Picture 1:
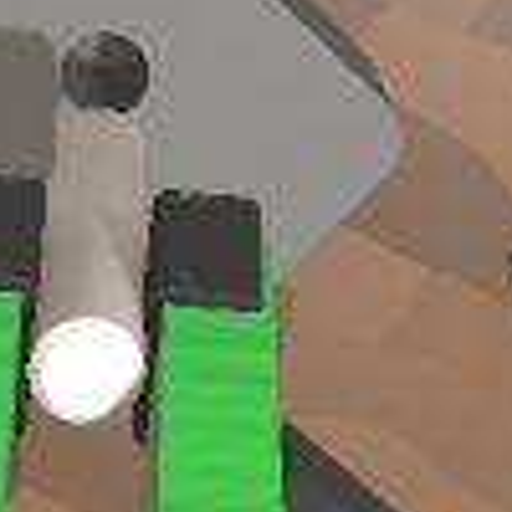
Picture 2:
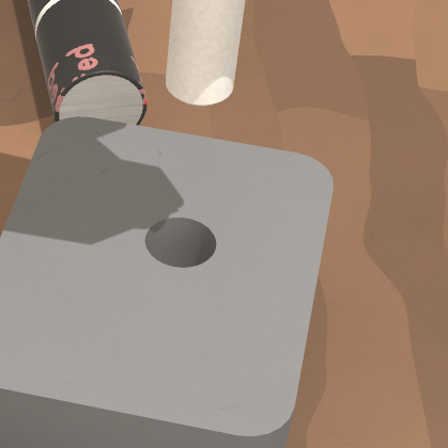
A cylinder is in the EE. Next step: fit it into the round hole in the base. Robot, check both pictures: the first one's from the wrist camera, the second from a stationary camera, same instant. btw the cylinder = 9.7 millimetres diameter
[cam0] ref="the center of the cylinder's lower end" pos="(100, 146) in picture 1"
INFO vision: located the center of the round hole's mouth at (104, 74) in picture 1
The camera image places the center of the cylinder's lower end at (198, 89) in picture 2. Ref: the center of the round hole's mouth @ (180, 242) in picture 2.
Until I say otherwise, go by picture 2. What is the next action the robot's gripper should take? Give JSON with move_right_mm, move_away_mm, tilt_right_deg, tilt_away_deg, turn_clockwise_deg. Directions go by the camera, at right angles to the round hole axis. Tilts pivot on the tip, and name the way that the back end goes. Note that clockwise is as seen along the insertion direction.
{"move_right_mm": -0.2, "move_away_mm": -0.2, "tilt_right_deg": 0, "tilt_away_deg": 0, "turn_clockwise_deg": 0}
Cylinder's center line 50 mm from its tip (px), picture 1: (89, 322)
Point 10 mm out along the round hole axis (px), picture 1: (103, 97)
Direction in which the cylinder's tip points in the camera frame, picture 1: [-0.04, -0.35, 0.94]
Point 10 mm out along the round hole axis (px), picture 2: (185, 195)
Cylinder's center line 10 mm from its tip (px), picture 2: (205, 31)
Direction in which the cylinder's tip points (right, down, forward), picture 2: [-0.03, 0.64, 0.77]
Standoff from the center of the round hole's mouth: 30 mm
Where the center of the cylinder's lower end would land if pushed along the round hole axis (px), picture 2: (182, 241)
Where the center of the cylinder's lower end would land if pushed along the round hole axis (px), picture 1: (104, 72)

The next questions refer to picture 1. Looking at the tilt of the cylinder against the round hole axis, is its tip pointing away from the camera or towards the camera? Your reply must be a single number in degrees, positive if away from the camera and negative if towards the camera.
0
